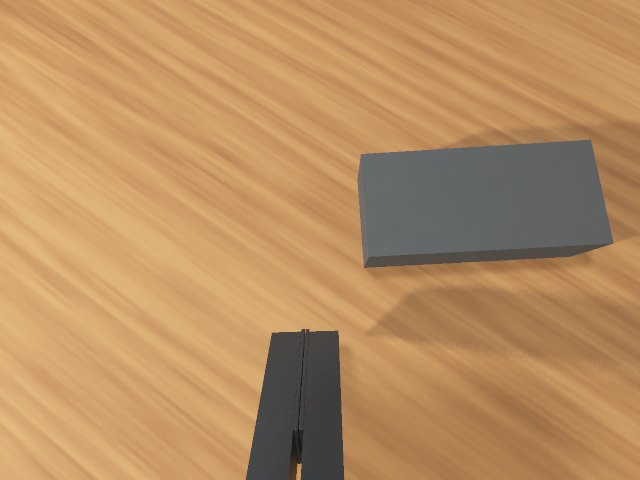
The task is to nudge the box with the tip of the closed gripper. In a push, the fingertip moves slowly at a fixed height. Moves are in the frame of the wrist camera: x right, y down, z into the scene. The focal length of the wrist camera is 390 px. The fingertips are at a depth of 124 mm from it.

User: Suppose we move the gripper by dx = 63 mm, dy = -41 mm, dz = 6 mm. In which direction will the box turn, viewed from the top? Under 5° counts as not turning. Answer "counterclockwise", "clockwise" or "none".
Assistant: none

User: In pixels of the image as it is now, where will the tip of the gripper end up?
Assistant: (494, 217)
